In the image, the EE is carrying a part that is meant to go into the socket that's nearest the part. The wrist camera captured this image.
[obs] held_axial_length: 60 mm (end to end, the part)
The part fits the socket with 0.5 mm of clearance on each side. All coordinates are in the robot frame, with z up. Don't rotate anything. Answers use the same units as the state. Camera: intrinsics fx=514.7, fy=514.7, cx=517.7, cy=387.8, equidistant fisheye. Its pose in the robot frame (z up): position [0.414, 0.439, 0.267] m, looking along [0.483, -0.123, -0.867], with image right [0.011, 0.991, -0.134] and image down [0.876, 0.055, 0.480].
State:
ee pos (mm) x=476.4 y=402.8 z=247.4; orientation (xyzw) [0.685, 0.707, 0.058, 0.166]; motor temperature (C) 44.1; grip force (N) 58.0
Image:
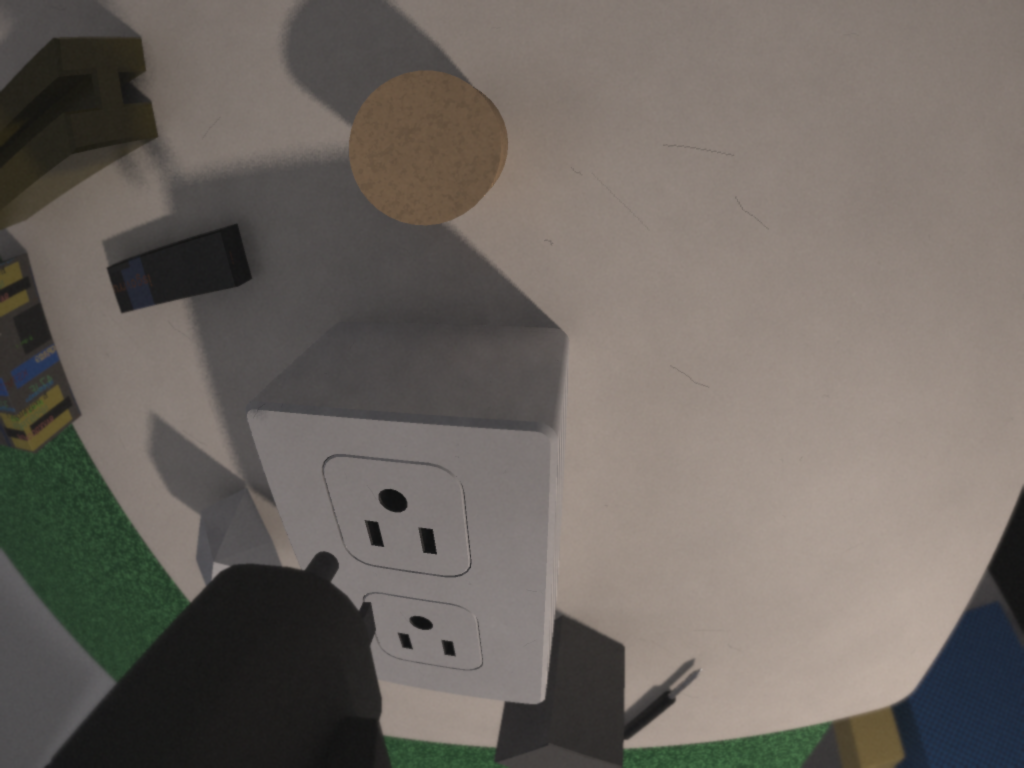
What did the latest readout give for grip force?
58.0 N
